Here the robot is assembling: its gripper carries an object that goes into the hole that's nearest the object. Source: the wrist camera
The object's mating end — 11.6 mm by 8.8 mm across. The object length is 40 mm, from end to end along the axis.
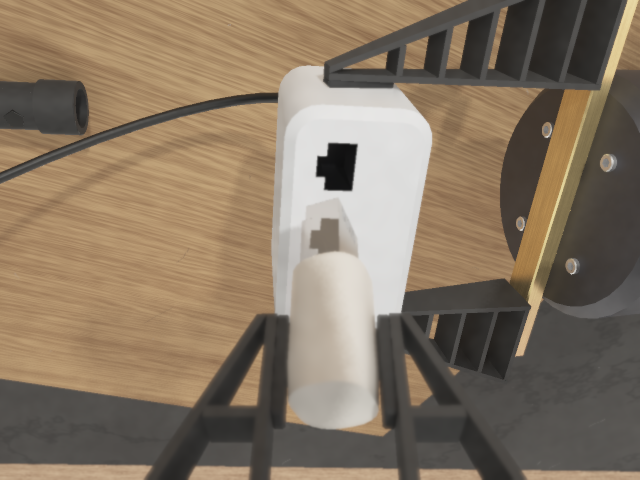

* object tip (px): (332, 221)
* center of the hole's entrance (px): (340, 167)
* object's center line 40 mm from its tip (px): (333, 406)
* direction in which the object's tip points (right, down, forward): [0.01, -0.70, 0.71]
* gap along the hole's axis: 23.3 mm
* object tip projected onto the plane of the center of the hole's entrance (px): (320, 175)
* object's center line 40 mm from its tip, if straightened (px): (366, 356)
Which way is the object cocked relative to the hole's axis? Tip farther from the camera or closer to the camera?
closer
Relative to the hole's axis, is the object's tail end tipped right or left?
left
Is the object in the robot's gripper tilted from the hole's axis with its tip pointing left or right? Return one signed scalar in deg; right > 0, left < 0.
10.0
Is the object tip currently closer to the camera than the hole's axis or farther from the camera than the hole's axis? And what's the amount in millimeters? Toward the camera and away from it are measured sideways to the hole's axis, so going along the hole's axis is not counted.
farther, 0.5 mm
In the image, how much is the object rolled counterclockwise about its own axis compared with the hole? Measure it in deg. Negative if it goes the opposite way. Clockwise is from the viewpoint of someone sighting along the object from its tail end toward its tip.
26.0
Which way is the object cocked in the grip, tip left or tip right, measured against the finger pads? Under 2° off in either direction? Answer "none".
none
